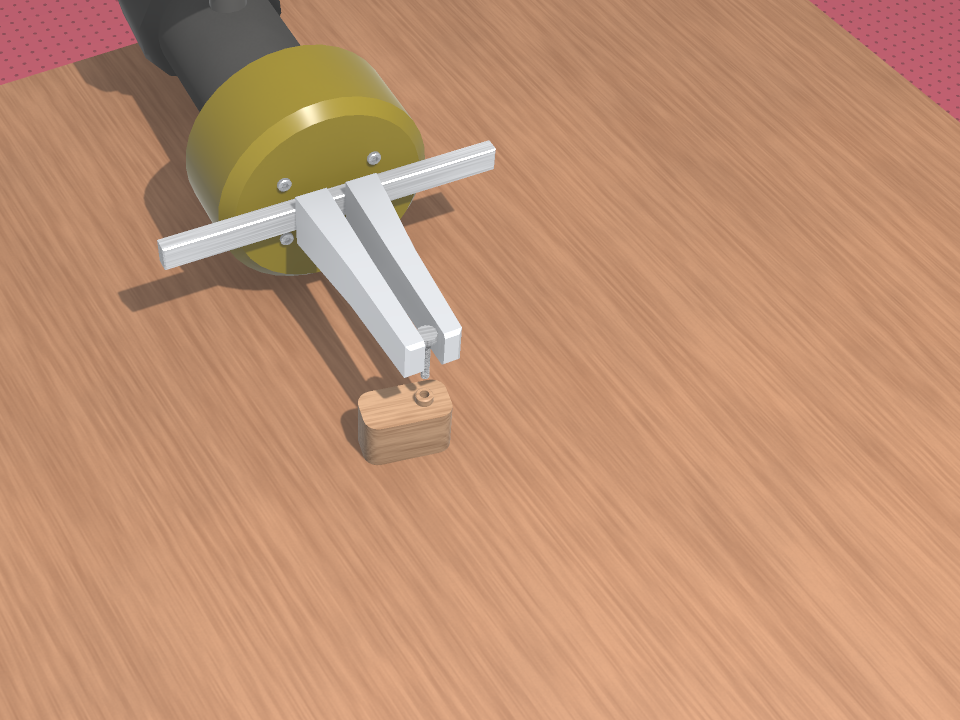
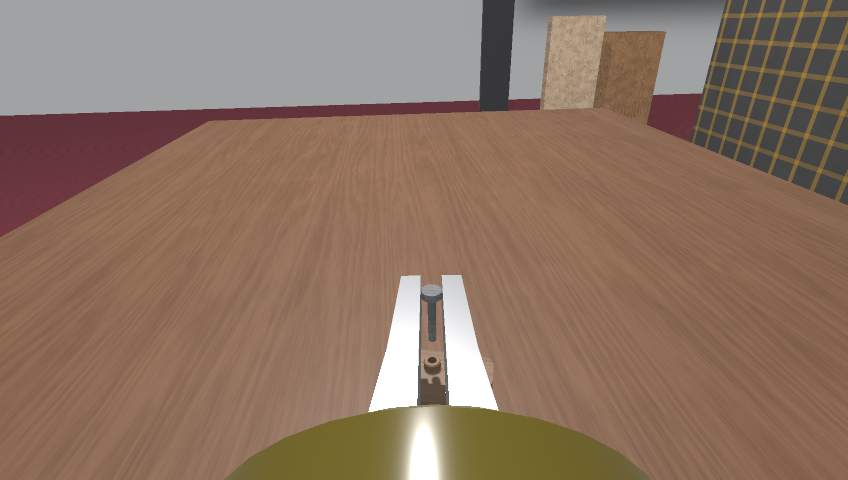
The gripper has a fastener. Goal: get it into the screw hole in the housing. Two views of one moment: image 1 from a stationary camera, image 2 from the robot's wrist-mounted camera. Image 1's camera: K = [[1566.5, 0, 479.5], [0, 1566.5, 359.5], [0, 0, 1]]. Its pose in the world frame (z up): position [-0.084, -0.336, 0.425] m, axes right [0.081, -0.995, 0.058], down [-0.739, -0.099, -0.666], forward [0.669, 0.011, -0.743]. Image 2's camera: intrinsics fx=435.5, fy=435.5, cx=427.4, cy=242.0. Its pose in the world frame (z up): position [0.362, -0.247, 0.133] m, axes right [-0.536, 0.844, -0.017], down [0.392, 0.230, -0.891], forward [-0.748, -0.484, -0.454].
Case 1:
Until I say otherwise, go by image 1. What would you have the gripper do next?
It's lined up and straight, so slide it straight in.

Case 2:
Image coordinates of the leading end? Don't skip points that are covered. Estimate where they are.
[424, 376]

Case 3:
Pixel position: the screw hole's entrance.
[424, 394]

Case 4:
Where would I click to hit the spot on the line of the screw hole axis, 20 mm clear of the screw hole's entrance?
[426, 354]

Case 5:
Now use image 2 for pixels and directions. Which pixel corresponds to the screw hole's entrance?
[432, 360]

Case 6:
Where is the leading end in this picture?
[432, 339]

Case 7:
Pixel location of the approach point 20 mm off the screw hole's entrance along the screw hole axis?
[431, 315]

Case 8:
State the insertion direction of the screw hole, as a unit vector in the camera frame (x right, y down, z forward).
[0.02, 0.89, 0.45]

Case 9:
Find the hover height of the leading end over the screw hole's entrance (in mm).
9.4

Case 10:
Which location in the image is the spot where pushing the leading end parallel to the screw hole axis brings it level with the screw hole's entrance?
[432, 360]

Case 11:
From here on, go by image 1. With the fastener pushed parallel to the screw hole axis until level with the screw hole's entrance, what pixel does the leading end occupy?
[424, 394]
